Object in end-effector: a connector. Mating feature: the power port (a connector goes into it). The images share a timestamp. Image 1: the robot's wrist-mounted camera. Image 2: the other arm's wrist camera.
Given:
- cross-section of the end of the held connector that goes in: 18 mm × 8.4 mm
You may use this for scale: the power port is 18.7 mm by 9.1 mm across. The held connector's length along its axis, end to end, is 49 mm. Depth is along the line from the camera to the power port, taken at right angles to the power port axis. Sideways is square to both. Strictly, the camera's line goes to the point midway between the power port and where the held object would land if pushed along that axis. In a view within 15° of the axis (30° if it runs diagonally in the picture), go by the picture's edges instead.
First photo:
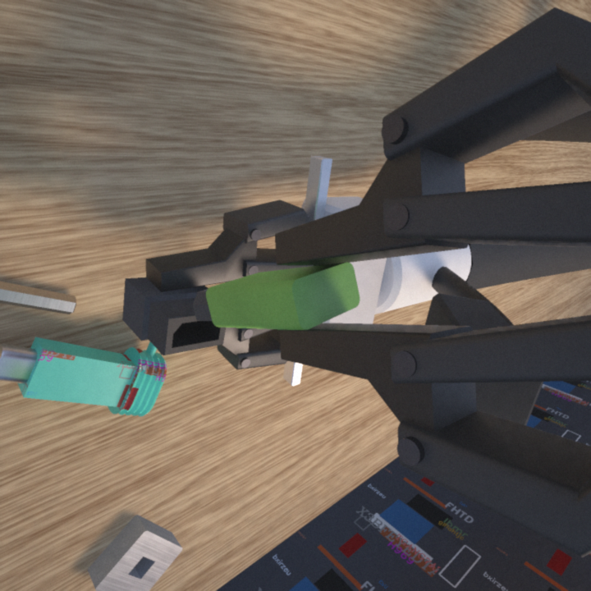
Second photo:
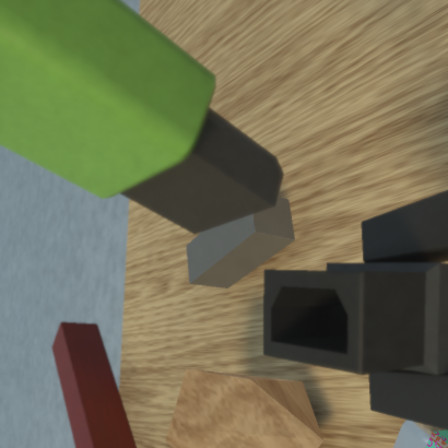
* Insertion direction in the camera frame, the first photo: [-0.64, -0.38, 0.67]
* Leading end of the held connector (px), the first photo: (217, 299)
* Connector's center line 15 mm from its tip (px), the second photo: (139, 130)
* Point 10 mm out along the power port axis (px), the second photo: (248, 320)

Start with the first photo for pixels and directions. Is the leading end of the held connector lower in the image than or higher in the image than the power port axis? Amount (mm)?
12 mm higher

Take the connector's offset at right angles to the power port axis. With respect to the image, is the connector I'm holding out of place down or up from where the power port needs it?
up
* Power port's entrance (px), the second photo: (306, 317)

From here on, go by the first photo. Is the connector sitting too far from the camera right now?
No
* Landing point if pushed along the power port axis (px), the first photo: (200, 287)

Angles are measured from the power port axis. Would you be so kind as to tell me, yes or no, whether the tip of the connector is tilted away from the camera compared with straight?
Yes

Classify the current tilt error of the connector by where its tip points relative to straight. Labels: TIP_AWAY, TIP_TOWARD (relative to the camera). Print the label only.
TIP_AWAY

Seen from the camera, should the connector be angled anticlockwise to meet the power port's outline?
No
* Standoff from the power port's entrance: 11 mm
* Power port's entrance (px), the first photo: (197, 332)
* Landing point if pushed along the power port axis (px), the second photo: (303, 203)
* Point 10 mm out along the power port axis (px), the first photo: (212, 345)
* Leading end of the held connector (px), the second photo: (241, 196)

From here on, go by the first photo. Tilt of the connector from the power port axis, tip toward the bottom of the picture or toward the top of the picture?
Down

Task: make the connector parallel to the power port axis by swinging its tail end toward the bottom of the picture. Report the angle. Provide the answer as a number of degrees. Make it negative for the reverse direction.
19
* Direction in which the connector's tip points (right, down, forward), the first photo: [-0.67, 0.03, 0.74]
